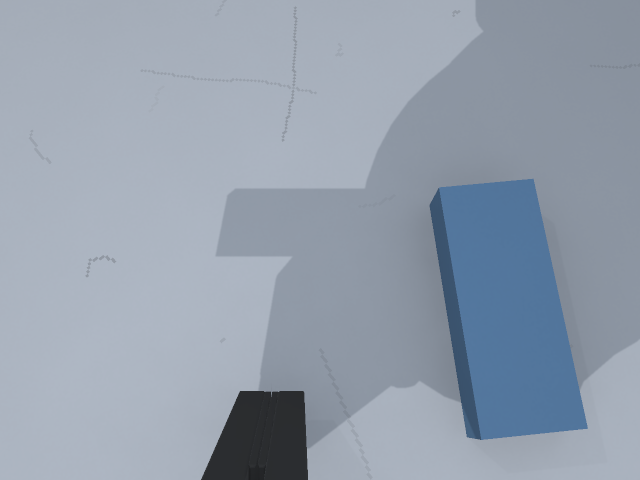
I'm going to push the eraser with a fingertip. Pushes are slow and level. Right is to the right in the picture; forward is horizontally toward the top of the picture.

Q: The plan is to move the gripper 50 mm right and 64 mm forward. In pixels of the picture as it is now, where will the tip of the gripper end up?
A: (480, 155)

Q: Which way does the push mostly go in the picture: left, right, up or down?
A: up

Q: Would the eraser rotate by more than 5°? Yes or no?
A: Yes
